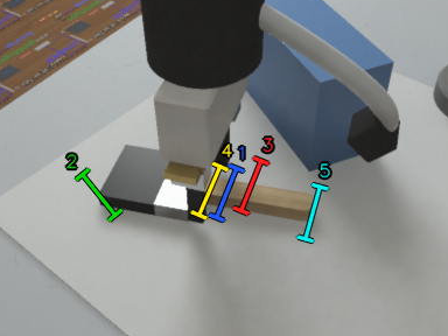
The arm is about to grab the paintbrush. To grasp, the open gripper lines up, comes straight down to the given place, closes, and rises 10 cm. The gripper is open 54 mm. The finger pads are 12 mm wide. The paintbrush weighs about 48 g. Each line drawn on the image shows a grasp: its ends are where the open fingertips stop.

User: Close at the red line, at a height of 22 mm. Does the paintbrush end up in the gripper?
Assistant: No.
